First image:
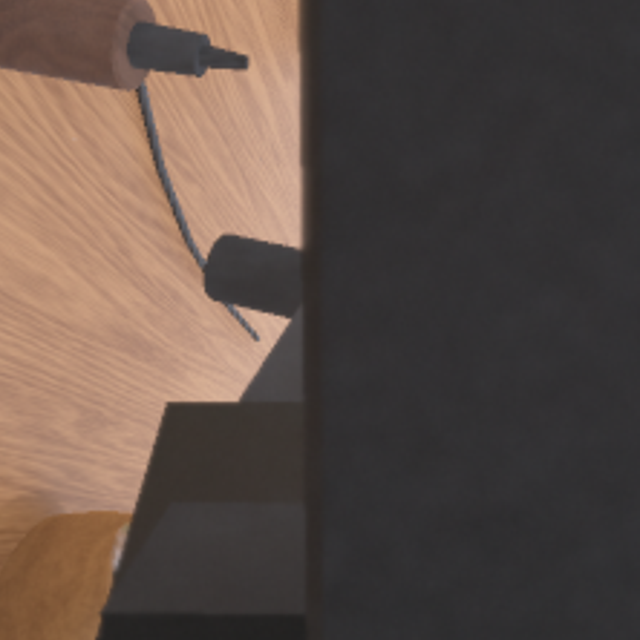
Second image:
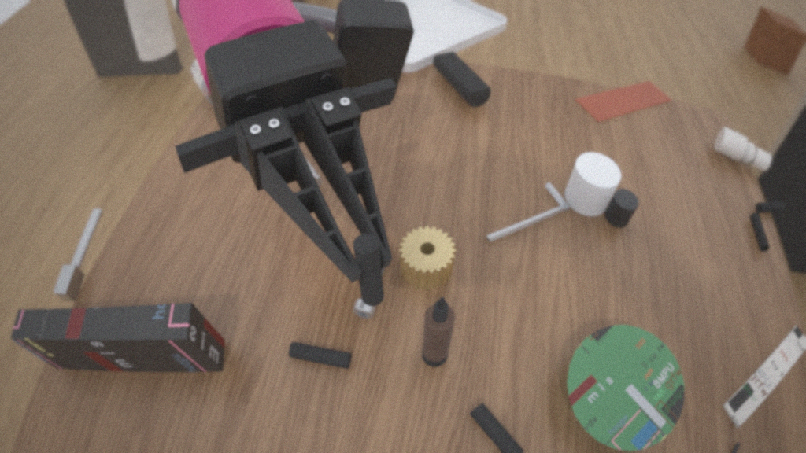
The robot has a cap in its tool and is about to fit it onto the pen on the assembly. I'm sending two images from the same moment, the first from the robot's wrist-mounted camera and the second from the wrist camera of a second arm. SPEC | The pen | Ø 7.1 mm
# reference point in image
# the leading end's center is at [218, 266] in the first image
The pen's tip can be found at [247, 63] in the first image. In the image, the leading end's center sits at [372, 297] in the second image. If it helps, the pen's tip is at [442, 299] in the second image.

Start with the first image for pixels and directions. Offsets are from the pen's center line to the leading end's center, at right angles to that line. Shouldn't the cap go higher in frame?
Yes

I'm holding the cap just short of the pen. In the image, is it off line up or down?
down

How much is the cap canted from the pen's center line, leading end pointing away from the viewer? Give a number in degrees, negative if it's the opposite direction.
6.1

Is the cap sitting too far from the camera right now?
No

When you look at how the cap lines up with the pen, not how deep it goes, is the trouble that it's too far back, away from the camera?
No
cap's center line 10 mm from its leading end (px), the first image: [284, 281]
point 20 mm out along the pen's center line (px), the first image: [382, 85]
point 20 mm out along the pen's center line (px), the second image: [445, 275]
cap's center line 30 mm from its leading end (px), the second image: [366, 251]
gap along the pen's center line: 3.0 mm
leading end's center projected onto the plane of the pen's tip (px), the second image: [373, 300]
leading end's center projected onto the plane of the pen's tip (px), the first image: [198, 261]

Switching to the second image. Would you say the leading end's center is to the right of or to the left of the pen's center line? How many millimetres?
left, 29.5 mm
